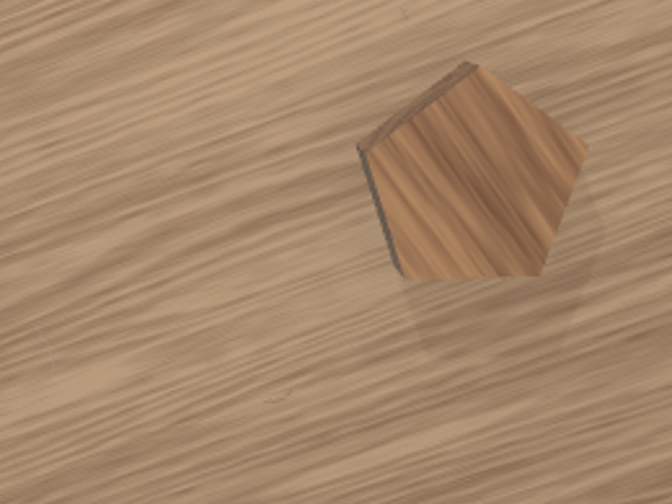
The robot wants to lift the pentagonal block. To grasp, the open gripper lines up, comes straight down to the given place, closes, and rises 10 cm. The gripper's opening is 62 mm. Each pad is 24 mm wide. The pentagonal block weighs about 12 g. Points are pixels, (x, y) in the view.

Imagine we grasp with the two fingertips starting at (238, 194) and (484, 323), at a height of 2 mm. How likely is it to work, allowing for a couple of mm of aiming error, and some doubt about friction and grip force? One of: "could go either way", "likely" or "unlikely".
unlikely
